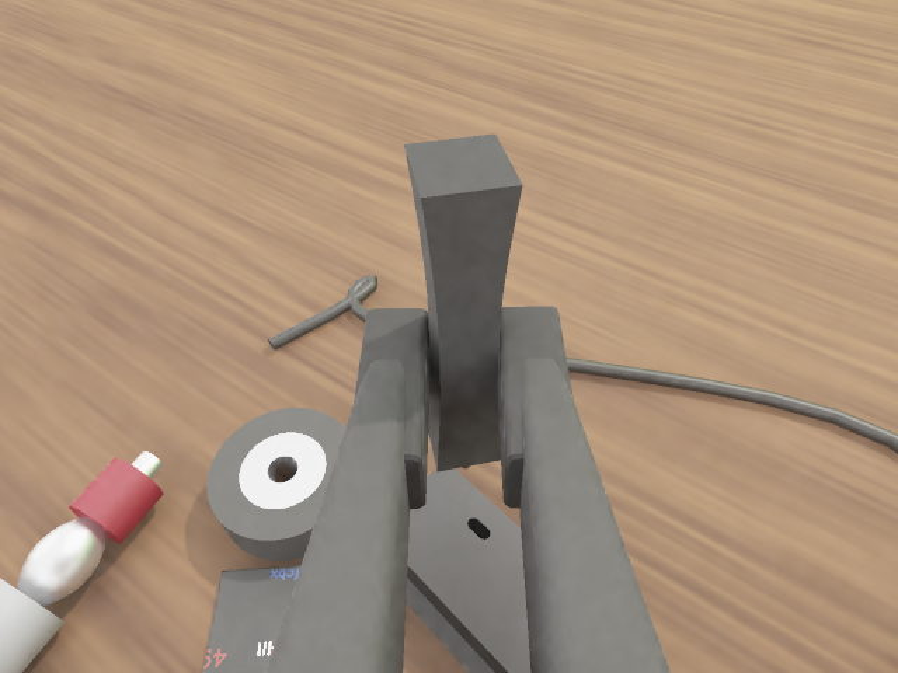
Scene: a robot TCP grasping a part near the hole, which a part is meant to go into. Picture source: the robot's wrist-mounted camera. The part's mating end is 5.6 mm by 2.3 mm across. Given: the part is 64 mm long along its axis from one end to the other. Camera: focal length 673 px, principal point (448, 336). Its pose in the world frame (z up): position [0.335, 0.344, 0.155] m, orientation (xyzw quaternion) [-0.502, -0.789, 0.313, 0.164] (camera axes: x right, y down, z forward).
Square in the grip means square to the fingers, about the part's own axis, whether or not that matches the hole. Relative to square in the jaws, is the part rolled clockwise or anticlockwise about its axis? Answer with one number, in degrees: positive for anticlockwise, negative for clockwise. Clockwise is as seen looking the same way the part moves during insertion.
11.6
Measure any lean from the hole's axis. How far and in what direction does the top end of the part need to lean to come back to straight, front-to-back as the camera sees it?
5.1° toward the camera
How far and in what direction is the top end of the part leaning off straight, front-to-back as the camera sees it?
5.1° away from the camera
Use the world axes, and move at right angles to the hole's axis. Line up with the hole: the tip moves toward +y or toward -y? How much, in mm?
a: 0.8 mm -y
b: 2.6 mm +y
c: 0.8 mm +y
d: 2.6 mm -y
b
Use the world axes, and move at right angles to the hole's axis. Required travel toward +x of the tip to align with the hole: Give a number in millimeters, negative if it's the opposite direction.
0.4
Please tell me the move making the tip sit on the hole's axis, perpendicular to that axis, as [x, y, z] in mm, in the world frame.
[0.4, 2.6, 0.0]
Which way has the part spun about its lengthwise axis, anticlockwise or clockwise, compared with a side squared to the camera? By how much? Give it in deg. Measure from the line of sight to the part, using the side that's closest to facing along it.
11.6° anticlockwise
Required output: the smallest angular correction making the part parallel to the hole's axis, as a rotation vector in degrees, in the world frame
[-1, 5, 0]
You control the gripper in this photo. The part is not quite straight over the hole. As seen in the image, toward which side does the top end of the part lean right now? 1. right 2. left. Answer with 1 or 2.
1
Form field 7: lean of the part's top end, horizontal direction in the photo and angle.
Right, 2.1°
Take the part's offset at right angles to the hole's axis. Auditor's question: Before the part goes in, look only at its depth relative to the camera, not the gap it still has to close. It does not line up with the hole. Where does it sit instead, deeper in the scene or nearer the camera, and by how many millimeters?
Deeper in the scene, 1.6 mm
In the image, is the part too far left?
Yes
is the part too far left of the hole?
yes
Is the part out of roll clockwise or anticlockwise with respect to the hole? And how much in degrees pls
31.8° clockwise
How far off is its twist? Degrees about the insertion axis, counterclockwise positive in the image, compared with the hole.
-31.8
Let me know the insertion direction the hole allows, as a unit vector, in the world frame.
[0.00, 0.00, -1.00]
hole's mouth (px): (478, 528)
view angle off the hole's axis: 25.3°
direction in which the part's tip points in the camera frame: [0.02, 0.72, 0.69]
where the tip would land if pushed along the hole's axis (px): (468, 522)
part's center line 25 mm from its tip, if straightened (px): (458, 381)
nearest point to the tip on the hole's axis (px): (475, 466)
